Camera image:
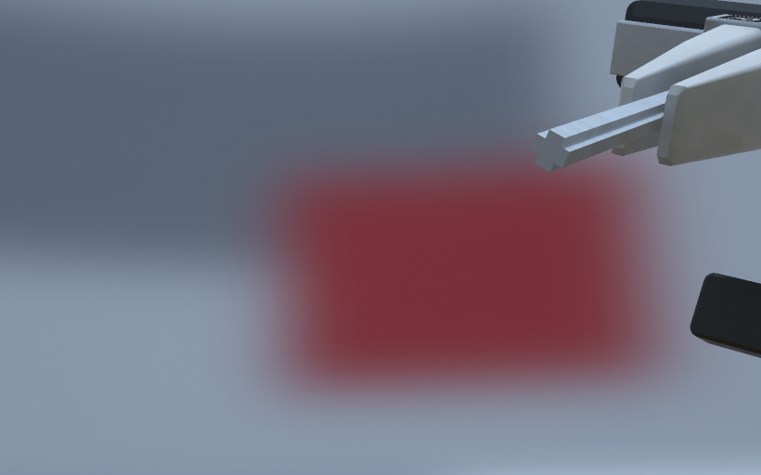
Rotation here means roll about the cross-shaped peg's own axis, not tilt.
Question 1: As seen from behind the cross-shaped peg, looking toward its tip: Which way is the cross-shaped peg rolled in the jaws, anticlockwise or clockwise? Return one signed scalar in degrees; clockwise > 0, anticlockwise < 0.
-16.9
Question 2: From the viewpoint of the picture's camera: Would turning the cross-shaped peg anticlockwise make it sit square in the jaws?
Yes
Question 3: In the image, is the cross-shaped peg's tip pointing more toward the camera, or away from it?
Toward
